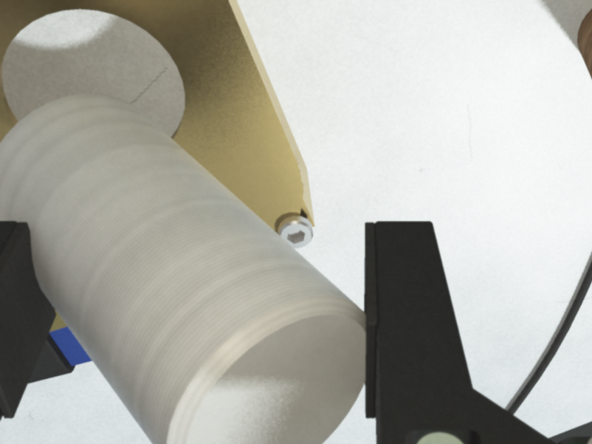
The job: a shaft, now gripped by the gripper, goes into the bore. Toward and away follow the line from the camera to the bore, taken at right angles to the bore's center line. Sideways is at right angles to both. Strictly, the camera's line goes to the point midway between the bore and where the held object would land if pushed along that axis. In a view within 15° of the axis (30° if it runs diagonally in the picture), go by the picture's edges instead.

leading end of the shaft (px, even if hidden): [76, 175]
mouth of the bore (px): [94, 95]
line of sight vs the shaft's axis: 36.6°
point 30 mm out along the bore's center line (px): [67, 199]
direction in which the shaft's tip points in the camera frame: [-0.62, -0.53, 0.58]
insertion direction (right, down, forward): [-0.12, -0.63, 0.76]
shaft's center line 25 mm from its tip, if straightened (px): [48, 281]
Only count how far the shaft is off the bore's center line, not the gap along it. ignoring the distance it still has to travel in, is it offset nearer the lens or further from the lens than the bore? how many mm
further from the lens, 4.4 mm
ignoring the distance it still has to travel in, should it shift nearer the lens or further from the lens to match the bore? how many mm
nearer the lens, 4.4 mm
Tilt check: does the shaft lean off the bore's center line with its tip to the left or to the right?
left
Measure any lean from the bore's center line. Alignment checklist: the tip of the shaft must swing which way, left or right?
right
